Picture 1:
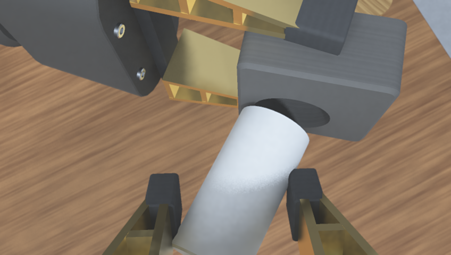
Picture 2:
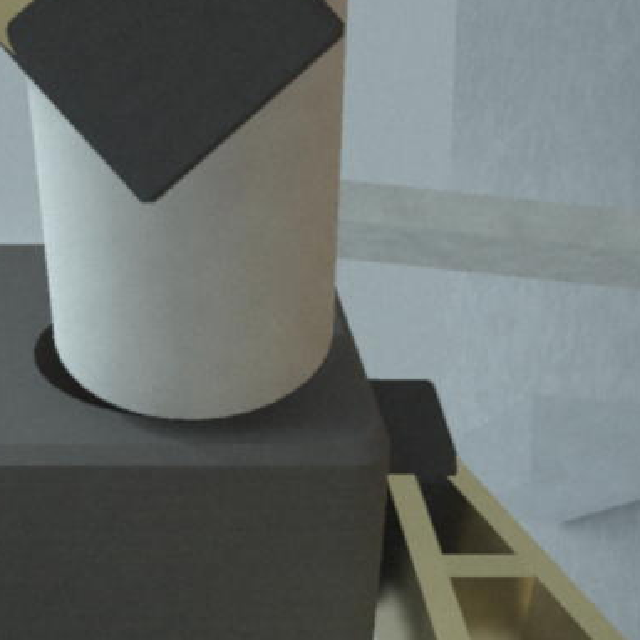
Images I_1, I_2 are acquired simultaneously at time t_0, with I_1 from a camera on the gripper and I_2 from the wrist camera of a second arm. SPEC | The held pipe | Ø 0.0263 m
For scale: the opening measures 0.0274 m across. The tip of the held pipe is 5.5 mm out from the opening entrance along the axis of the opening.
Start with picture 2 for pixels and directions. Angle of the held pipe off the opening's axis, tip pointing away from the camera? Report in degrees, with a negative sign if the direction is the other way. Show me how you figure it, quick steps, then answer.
If it were straight, the held pipe would be seen about 65° from end-on
It's seen about 50° from end-on
Its tail end leans 65 - 50 = 15° closer to the camera, so its tip points farther from the camera
Final answer: 15

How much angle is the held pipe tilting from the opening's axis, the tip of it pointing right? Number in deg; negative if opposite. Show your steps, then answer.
Tip at (192, 322)
10 mm back along its center line: (190, 238)
If it were straight, that would be at (195, 224)
The difference has a component of 5.0 px left
At about 10.99 px/mm, that's 5.0 / 10.99 = 0.5 mm
Its tail end leans asin(0.5 / 10) = 3° that way, so its tip points right
Final answer: 3

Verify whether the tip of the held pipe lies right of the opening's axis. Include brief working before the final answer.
Tip at (192, 322), opening at (171, 351)
Gap along the axis ≈ 5.5 mm
Pushed straight in, it lands at (191, 373)
Its miss has a component of 20.2 px right
Scale that way ≈ 10.27 px/mm
Offset = 20.2 / 10.27 = 2.0 mm
Final answer: yes

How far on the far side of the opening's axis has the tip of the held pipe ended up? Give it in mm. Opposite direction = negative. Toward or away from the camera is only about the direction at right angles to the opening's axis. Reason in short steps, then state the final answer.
Picture 2: tip at (192, 322), opening at (171, 351)
Picture 1: tip at (274, 127), opening at (291, 113)
Let g be the gap along the axis, d the offset away from picture 2's camera, and s the offset to the right in picture 2
s ≈ 2.0 mm
In picture 2 it looks 2.8 mm out along the axis: 0.89 g + 0.45 d = 2.8
In picture 1 it looks -4.9 mm across the axis (right is positive): 1.0 d - 0.09 s = -4.9
Solving: g = 5.5 mm, d = -4.7 mm
Final answer: -4.7
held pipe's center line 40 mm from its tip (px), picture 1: (224, 227)
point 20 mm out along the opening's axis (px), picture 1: (281, 167)
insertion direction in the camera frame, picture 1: [0.21, -0.93, 0.30]
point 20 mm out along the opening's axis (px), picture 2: (175, 160)
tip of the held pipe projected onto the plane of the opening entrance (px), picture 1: (277, 113)
